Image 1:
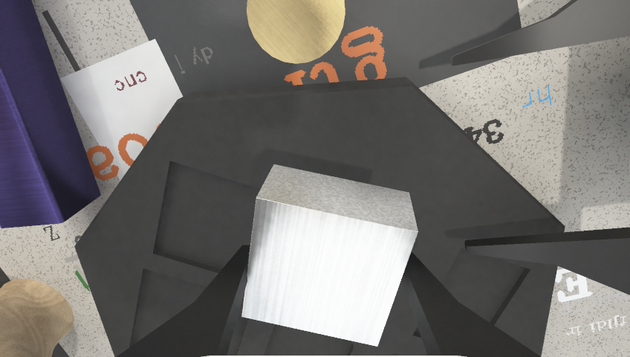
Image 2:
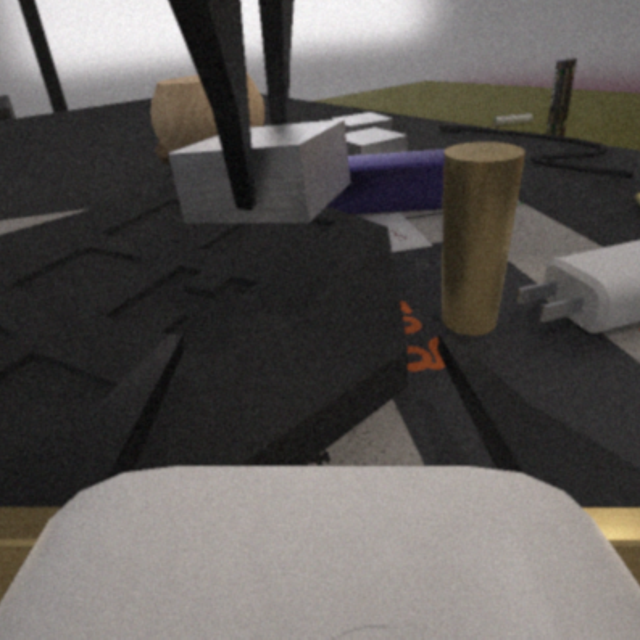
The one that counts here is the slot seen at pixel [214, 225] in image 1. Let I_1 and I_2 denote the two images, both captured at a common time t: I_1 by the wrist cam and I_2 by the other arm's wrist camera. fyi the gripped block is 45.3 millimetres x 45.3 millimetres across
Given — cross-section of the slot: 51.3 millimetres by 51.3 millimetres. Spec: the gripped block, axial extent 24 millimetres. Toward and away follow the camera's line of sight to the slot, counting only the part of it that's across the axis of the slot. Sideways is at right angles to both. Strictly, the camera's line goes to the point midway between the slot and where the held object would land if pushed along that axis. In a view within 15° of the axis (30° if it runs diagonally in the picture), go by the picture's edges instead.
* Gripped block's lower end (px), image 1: (328, 234)
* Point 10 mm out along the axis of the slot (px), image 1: (207, 237)
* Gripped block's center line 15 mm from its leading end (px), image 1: (324, 260)
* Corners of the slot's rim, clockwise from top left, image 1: (169, 160), (280, 195), (253, 283), (152, 253)
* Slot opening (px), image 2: (269, 234)
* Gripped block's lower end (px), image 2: (272, 201)
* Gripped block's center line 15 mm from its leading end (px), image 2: (266, 160)
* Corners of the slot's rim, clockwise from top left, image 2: (198, 248), (255, 211), (336, 220), (288, 263)
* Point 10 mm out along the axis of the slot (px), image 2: (267, 215)
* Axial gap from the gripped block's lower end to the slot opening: 37.5 mm
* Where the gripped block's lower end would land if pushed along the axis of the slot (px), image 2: (283, 290)
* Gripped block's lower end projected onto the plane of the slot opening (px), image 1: (330, 191)

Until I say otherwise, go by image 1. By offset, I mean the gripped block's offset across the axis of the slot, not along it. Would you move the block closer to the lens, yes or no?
No

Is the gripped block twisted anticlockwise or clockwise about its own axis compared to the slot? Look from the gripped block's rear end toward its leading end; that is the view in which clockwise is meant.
Anticlockwise

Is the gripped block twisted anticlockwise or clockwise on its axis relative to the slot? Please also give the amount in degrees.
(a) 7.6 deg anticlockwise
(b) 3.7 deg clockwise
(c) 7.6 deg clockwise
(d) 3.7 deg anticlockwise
a

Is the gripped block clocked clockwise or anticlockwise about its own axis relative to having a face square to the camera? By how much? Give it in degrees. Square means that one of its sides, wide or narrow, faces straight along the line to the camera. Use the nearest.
3.8 deg clockwise

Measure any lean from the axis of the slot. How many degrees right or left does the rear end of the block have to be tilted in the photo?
1.9° right.

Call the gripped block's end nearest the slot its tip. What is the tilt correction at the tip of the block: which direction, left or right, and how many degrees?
Left, 1.9°

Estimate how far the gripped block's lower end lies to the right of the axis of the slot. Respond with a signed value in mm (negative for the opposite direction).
44.4

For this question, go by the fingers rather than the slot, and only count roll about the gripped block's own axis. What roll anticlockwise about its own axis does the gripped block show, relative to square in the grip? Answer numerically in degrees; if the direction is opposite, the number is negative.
-10.1

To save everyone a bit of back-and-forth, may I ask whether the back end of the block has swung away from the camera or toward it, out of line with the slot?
Away

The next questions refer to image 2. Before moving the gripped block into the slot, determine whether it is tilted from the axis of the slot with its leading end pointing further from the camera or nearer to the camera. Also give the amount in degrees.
4.0 deg nearer

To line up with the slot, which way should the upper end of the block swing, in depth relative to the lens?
Toward the lens
